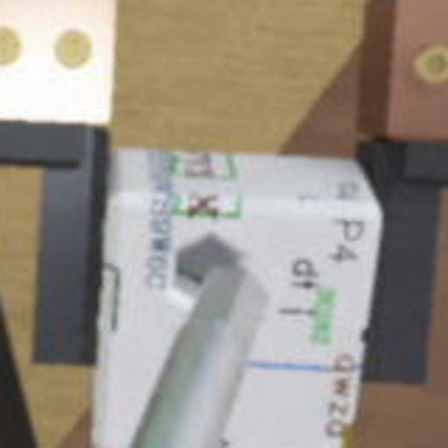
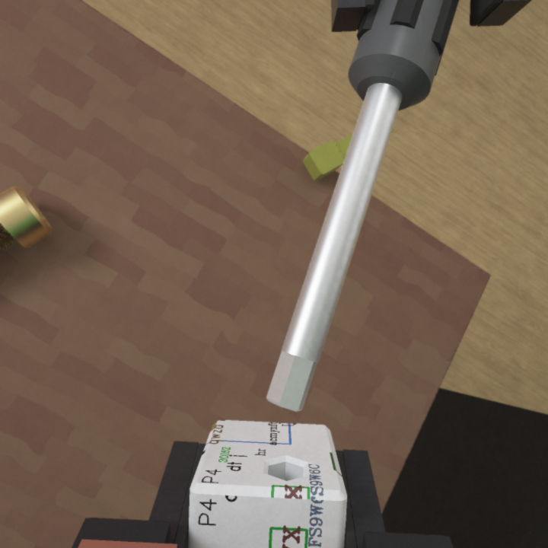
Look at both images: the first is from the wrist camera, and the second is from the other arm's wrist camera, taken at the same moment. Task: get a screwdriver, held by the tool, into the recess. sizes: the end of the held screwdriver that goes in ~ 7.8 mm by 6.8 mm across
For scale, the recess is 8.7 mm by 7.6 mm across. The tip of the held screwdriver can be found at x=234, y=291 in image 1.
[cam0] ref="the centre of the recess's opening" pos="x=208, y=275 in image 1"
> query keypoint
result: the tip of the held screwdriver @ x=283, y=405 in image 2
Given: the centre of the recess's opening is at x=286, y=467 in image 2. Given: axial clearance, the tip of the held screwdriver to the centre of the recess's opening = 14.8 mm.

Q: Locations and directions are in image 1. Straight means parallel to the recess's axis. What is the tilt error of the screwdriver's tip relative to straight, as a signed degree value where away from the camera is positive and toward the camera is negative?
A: -9.3°
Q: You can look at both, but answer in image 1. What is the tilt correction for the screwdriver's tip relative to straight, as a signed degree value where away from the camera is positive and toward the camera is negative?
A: +9.3°
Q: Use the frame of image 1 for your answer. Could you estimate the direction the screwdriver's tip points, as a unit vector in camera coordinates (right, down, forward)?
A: [0.36, -0.58, 0.73]
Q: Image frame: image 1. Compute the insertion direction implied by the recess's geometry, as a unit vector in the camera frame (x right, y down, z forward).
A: [0.09, -0.41, 0.91]
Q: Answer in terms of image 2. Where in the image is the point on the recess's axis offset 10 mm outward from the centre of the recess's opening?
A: x=288, y=420
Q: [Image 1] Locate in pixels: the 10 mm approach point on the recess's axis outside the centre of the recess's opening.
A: x=214, y=311
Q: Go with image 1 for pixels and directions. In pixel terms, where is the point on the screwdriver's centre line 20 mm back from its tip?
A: x=188, y=411
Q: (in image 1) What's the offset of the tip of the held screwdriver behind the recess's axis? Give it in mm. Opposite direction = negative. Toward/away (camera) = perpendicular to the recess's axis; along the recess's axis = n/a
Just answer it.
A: -4
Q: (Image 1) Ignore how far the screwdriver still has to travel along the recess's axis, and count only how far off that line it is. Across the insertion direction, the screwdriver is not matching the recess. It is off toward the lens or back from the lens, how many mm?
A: Toward the lens, 4 mm.
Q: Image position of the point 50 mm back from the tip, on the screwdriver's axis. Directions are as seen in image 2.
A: x=357, y=177
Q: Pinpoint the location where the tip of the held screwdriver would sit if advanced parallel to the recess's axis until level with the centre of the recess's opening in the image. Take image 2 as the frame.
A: x=280, y=478
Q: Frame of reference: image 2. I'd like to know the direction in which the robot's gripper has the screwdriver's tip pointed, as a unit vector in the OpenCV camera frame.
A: [-0.32, 0.93, -0.16]
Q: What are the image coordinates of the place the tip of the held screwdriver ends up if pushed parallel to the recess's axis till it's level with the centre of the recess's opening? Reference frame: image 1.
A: x=223, y=238
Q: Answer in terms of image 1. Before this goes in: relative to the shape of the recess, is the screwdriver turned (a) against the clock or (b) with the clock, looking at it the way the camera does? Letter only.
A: b
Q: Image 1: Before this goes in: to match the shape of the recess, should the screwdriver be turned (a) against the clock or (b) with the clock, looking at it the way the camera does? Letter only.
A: a
